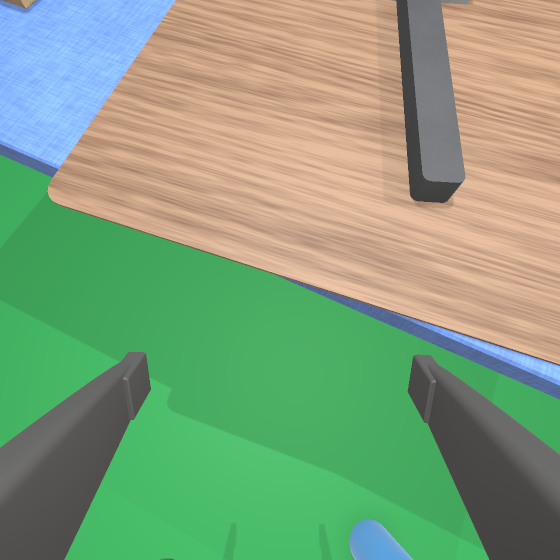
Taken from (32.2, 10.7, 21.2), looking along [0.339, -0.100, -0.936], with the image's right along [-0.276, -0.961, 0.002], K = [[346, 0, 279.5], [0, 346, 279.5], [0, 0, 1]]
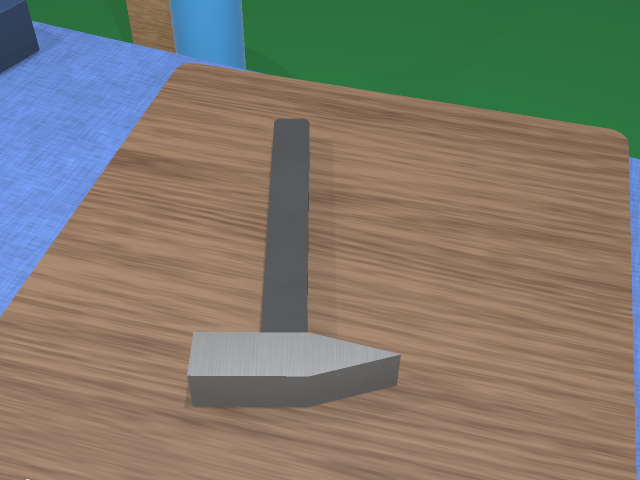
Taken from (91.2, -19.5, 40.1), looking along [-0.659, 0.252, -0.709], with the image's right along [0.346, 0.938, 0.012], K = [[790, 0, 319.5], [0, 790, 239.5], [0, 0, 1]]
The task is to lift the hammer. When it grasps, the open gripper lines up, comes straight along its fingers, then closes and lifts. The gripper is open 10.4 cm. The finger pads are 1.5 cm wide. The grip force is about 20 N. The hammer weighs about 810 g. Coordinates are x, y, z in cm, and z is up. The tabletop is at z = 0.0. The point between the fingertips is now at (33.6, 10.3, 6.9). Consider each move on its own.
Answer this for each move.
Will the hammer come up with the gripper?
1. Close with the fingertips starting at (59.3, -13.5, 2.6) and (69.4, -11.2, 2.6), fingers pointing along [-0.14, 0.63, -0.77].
No
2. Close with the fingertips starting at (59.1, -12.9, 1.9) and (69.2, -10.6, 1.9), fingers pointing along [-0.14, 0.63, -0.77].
No
